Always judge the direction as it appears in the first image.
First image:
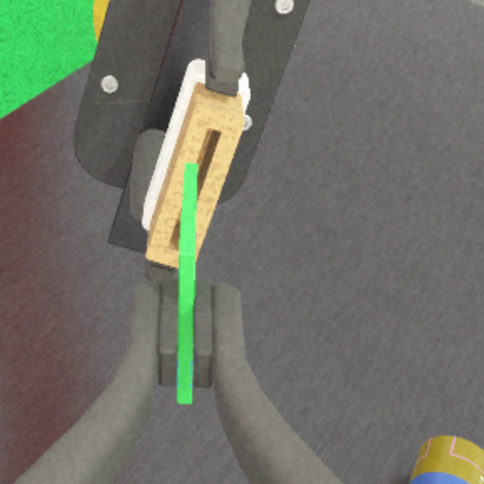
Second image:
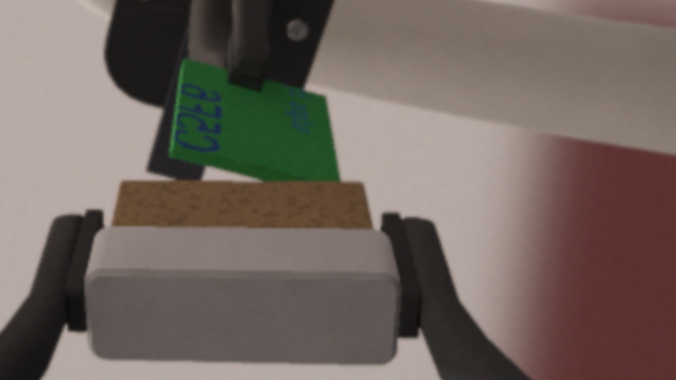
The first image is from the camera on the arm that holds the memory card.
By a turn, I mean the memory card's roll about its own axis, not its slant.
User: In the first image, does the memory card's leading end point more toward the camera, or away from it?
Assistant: away
